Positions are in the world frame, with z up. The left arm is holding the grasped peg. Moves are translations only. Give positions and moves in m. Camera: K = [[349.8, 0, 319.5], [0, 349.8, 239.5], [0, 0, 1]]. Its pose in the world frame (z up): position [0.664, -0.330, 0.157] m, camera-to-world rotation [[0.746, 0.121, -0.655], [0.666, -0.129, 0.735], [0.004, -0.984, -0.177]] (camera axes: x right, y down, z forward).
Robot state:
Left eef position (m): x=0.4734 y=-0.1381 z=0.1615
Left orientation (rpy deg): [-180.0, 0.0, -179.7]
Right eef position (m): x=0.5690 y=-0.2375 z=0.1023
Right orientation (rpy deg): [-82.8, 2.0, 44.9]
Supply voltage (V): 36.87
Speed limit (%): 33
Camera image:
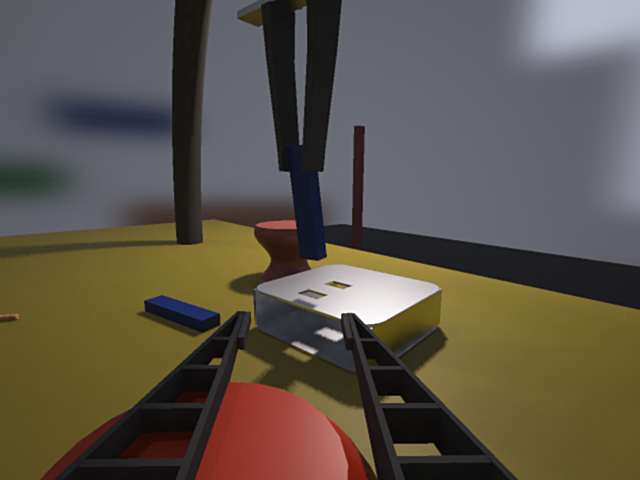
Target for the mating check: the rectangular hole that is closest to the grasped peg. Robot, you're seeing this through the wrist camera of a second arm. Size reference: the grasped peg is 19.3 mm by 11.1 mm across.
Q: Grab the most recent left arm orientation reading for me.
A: [-180.0, 0.0, -179.7]
